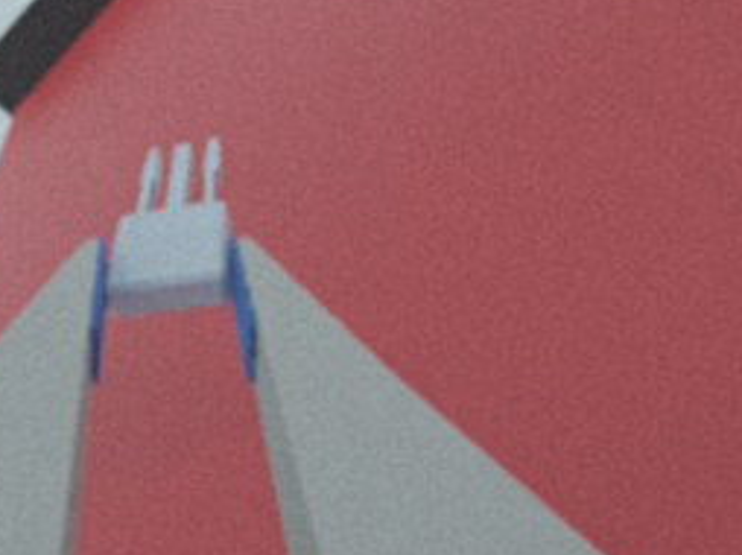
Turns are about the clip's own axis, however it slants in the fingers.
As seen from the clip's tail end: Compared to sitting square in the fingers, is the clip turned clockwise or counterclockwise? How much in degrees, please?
14 degrees counterclockwise
